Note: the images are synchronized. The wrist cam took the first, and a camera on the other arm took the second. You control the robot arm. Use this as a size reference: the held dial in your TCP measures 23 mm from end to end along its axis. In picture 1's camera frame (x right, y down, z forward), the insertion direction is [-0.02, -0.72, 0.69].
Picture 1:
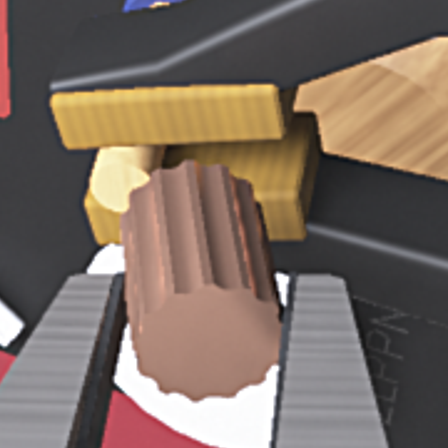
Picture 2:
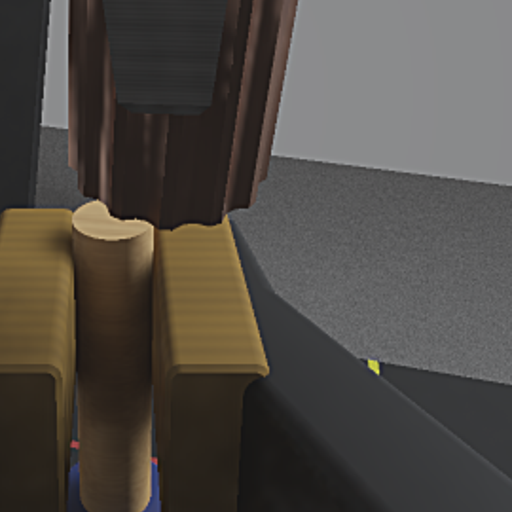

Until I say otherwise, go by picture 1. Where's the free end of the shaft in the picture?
[122, 188]
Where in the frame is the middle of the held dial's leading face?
[191, 219]
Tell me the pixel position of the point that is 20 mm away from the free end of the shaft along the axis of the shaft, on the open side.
[94, 294]
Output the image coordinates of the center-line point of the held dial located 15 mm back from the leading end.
[203, 299]
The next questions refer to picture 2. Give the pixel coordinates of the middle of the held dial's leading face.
[167, 160]
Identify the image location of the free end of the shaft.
[112, 218]
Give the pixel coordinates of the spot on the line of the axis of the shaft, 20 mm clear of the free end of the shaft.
[111, 41]
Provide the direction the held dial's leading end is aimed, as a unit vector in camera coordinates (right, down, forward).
[-0.03, 0.81, 0.58]
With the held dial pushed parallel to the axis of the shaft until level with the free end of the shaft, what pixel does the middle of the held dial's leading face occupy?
[165, 284]
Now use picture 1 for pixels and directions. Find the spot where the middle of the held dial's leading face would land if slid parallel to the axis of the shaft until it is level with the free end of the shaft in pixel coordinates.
[205, 152]
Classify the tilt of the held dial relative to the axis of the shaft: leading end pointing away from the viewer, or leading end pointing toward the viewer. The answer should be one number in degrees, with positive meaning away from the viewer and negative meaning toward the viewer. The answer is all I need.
+8
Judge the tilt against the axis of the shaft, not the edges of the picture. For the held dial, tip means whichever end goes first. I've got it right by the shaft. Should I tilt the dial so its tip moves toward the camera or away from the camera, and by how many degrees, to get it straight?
Tip toward the camera, 8°
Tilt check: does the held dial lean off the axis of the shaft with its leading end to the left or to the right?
Left
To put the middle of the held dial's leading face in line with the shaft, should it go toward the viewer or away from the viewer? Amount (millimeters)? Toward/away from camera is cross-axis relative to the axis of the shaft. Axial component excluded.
9.5 mm away
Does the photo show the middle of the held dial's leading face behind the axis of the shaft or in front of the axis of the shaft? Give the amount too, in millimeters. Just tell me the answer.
9.5 mm in front
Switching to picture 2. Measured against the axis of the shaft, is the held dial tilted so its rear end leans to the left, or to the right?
Right
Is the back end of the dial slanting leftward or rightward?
It slants rightward.
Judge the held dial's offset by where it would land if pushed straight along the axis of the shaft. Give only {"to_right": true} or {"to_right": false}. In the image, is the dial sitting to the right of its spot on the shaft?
{"to_right": true}
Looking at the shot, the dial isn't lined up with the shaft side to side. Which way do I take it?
Left
